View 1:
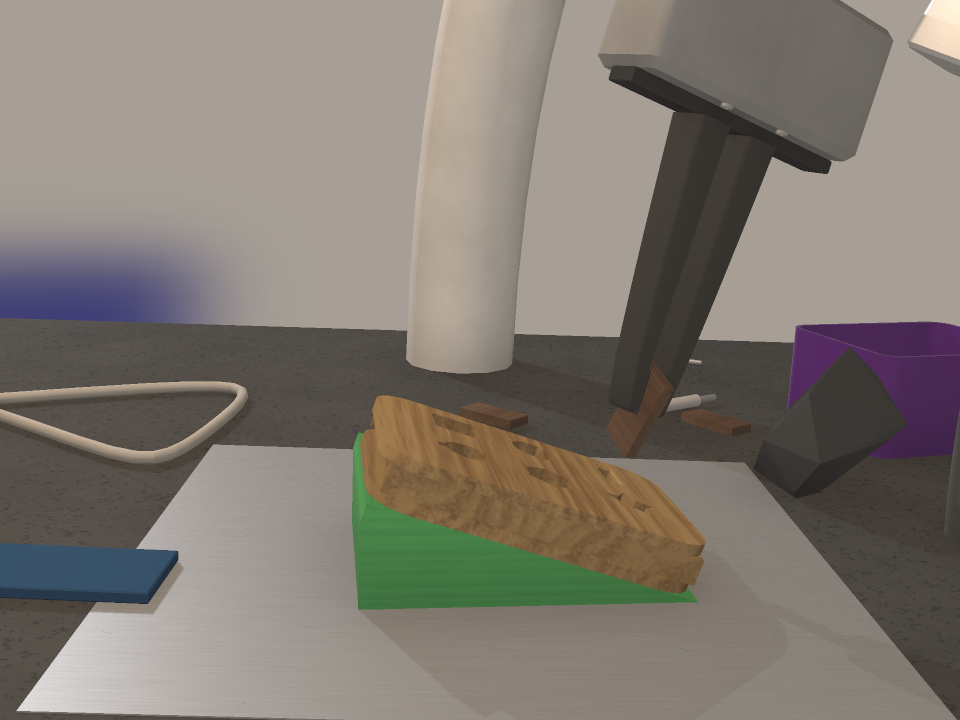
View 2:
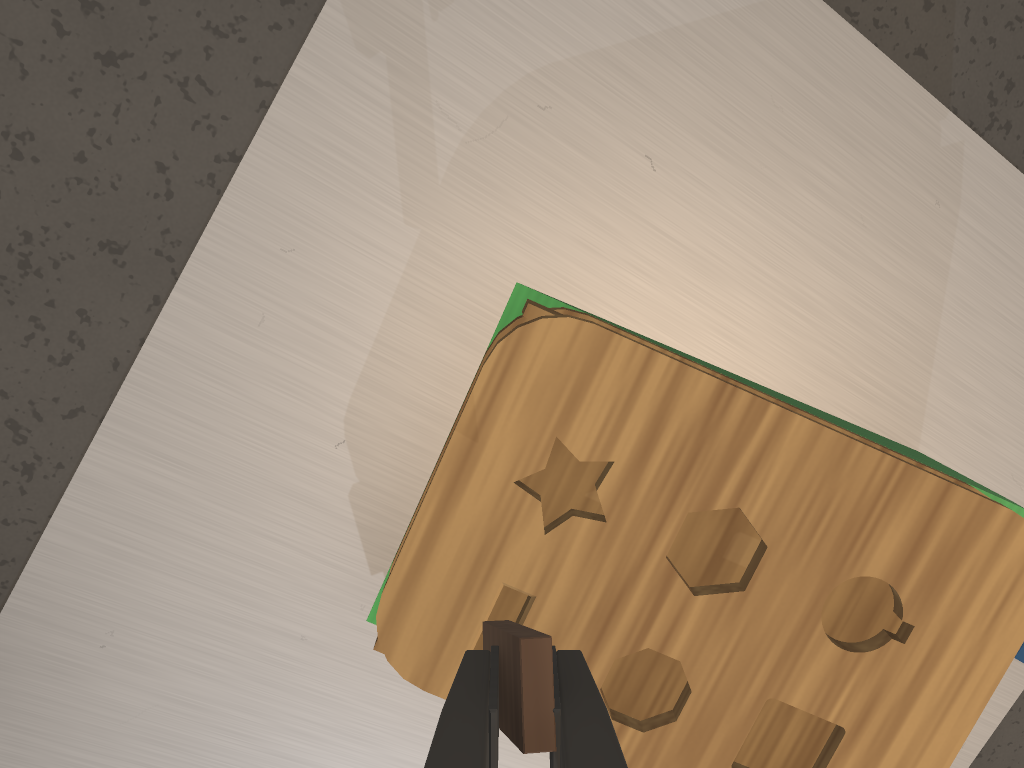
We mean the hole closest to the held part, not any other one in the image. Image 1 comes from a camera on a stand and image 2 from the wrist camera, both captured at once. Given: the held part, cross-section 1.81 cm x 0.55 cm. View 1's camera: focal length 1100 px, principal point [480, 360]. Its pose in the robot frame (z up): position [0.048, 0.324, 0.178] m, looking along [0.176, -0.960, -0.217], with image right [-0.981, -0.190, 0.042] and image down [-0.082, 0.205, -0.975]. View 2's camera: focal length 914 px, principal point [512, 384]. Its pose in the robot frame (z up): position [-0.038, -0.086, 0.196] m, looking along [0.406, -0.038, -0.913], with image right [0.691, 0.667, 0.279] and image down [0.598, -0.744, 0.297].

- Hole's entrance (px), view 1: [608, 474]
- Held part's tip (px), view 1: [620, 443]
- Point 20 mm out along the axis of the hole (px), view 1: [625, 432]
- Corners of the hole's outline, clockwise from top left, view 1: [596, 465], [609, 469], [621, 483], [607, 479]
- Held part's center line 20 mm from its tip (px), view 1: [639, 408]
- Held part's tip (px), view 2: [496, 666]
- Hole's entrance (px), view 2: [499, 630]
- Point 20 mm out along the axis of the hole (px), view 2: [498, 675]
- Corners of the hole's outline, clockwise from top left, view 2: [503, 586], [531, 598], [495, 672], [468, 661]
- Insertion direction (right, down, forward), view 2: [0.00, -0.18, 0.98]
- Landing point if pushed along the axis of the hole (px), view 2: [497, 634]
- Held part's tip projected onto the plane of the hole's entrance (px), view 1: [608, 473]
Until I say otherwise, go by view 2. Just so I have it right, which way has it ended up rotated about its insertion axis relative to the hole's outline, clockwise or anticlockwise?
Anticlockwise
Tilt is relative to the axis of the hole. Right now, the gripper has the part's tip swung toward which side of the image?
Left
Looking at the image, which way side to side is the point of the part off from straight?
Left
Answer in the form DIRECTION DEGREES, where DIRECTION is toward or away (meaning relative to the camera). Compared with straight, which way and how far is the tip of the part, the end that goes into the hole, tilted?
away 21
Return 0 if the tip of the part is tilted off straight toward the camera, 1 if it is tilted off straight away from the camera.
1
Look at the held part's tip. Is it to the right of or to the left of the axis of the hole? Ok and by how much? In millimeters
0 mm
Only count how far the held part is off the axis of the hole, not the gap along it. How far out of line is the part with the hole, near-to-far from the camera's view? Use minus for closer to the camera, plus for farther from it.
+1 mm
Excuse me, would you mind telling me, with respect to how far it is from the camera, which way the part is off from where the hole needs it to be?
Too far from the camera
